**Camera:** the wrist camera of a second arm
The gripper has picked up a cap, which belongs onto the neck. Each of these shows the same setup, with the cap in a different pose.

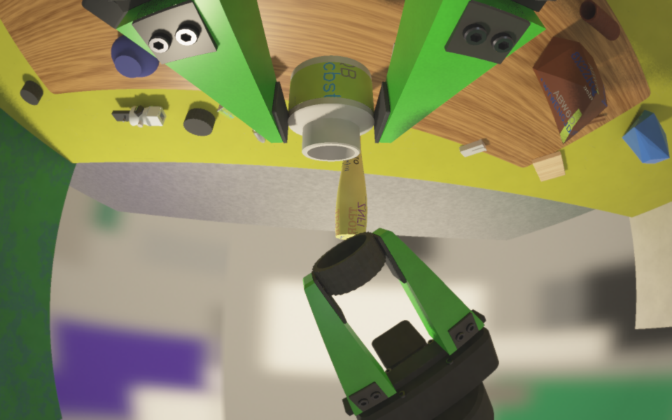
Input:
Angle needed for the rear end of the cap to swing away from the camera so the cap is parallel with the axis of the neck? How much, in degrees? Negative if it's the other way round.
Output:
-13
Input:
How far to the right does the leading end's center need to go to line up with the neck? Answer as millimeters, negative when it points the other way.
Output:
-4.8
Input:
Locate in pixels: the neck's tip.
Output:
(331, 153)
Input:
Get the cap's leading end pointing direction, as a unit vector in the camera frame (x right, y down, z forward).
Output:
[-0.53, -0.84, -0.11]

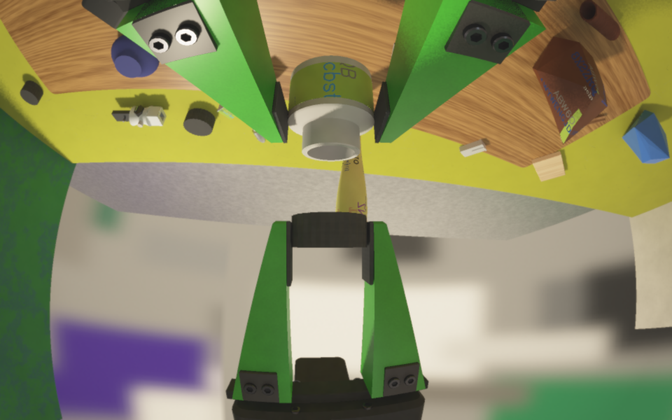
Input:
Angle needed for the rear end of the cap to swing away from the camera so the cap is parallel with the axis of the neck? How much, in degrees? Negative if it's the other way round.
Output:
+3
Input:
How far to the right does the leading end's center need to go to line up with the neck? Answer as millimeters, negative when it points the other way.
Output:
+0.9
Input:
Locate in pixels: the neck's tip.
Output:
(331, 153)
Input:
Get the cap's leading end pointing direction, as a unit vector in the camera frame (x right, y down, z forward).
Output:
[0.00, -0.99, 0.14]

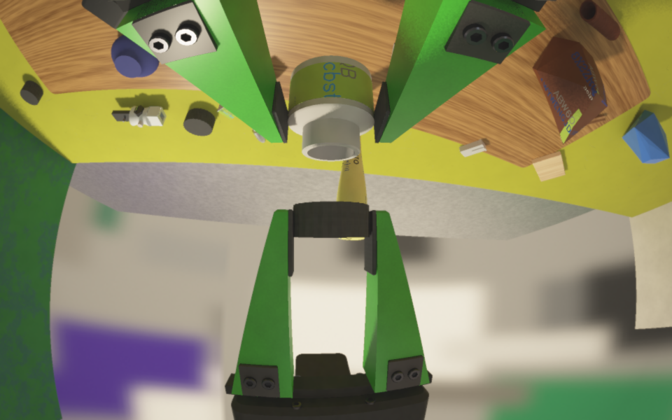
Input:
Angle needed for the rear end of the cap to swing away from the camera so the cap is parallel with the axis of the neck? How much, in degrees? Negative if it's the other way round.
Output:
0
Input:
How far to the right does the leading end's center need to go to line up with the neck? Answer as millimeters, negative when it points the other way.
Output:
0.0
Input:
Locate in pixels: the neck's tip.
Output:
(331, 153)
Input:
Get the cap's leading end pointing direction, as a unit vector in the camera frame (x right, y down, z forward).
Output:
[0.00, -1.00, 0.09]

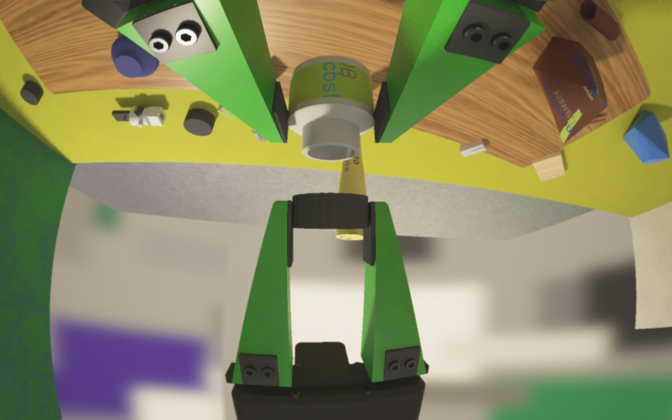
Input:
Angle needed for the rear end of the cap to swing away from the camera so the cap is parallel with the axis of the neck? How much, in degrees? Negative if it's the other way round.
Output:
-3
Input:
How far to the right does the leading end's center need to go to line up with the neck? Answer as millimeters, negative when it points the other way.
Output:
+0.4
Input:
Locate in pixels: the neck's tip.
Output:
(331, 153)
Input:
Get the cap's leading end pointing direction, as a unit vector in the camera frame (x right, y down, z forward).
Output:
[0.01, -1.00, 0.04]

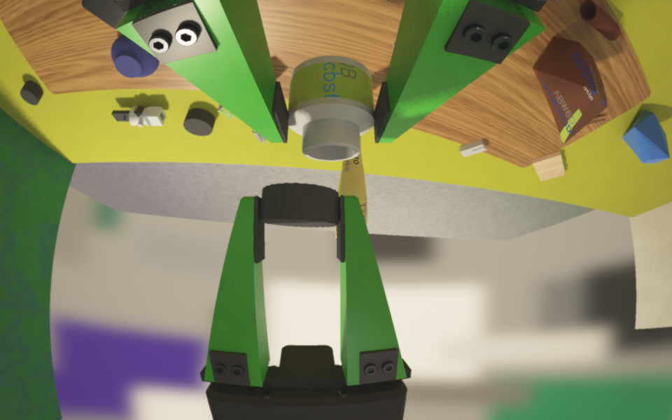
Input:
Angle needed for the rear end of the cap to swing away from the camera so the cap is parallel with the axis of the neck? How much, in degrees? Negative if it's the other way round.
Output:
+3
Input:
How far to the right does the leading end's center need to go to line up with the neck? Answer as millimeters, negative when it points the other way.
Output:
+13.6
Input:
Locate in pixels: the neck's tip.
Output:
(331, 153)
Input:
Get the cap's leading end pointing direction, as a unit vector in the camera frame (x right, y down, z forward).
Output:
[0.04, -0.99, 0.14]

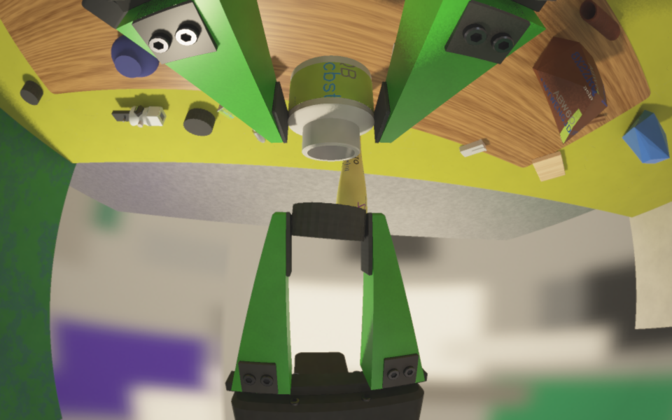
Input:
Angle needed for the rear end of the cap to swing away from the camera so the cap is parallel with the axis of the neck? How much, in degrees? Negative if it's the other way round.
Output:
+2
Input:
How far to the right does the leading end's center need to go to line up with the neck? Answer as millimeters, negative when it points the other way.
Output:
+0.7
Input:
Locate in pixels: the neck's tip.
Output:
(331, 153)
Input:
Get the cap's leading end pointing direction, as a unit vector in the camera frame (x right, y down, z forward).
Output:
[0.08, -0.99, 0.11]

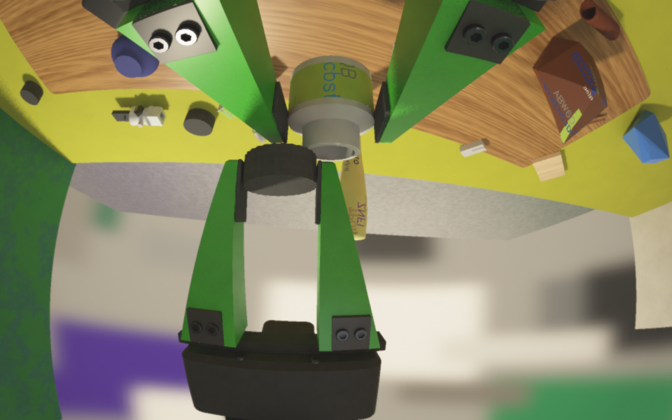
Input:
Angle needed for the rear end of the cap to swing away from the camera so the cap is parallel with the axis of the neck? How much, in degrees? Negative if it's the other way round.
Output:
+6
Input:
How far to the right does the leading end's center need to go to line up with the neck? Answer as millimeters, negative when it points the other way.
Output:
+23.5
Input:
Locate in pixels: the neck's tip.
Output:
(331, 153)
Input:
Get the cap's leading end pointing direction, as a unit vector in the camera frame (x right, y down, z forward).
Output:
[-0.05, -0.98, 0.18]
